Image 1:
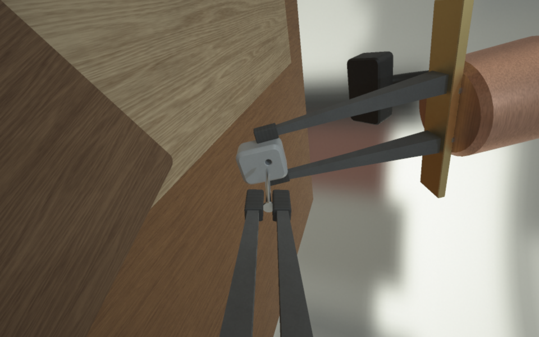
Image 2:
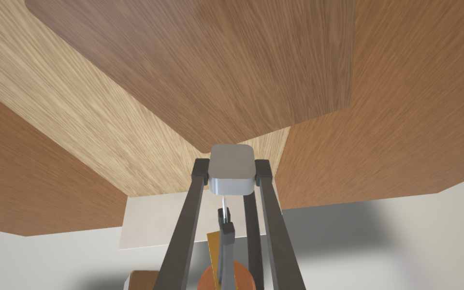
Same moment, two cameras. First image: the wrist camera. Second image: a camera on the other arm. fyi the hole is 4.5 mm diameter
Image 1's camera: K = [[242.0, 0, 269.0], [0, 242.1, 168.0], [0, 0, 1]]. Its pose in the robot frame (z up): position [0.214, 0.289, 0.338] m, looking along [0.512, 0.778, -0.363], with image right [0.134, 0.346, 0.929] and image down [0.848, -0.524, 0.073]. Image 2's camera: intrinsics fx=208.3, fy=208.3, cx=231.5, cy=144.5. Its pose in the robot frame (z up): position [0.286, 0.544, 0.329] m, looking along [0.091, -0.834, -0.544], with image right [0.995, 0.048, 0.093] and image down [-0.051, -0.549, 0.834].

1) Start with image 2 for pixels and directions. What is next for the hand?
Swing the gripped pin's tail end 2° left, pivoting on its leading end. Move the gripped pin 2.8 mm right. Then guide it straight in.

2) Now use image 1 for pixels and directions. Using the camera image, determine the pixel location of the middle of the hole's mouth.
(268, 162)

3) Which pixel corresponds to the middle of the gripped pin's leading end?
(266, 167)

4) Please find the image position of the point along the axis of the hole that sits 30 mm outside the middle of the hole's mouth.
(267, 188)

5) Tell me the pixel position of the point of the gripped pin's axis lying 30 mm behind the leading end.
(268, 198)

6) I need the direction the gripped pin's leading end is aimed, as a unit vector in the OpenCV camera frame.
[-0.03, -0.54, 0.84]

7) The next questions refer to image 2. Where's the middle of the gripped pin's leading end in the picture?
(223, 195)

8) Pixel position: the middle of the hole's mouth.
(227, 183)

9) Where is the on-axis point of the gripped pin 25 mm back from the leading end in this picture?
(225, 218)

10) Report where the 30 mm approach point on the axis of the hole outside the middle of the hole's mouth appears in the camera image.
(227, 212)

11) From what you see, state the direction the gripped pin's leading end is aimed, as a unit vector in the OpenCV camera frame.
[-0.03, -0.82, -0.57]

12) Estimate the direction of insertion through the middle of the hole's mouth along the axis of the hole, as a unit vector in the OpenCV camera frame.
[0.01, -0.80, -0.59]

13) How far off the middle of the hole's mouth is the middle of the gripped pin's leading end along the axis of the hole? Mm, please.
11.3 mm

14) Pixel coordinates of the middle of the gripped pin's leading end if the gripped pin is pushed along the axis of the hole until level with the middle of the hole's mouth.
(223, 183)

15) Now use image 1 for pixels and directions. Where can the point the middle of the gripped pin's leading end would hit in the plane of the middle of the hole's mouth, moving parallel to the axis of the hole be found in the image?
(267, 159)

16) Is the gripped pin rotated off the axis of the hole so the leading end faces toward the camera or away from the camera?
toward
